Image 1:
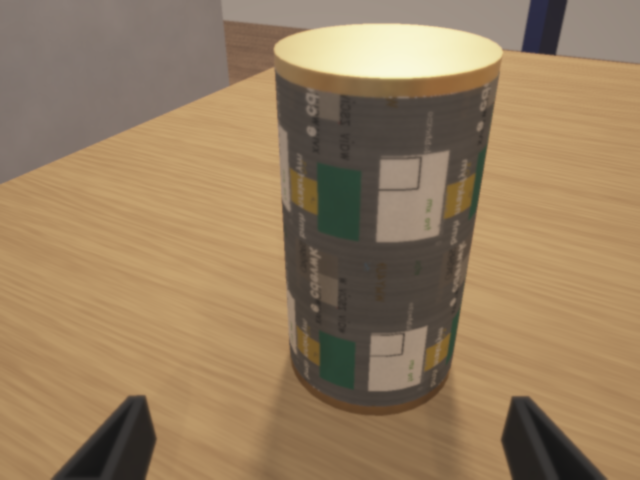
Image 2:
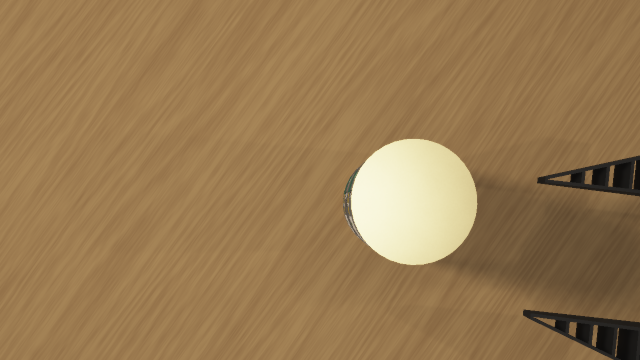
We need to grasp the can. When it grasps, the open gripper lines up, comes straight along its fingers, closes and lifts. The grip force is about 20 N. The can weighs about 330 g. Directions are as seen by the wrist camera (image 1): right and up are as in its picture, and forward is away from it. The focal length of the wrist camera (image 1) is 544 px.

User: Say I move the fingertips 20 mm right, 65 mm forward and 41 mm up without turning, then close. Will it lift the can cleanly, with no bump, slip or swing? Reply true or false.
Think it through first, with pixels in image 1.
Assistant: Open fingertips: (269, 236) and (501, 235)
Their height above the table: 61 mm
Way in: clear.
The fingers overlap it by 25 mm from their tips.
Width at the pads: 63 mm
Once gripped, the pads press on it about 10° from head-on.
Weight: about 330 g
Center of mass: (376, 224)
The pads can hold that.
Answer: true

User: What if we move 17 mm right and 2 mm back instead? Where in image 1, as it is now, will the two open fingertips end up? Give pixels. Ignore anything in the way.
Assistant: (224, 421) and (585, 421)

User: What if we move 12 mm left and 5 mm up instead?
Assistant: (96, 394) and (450, 395)

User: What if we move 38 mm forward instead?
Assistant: (192, 375) and (463, 376)

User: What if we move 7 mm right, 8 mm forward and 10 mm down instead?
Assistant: (190, 448) and (522, 449)
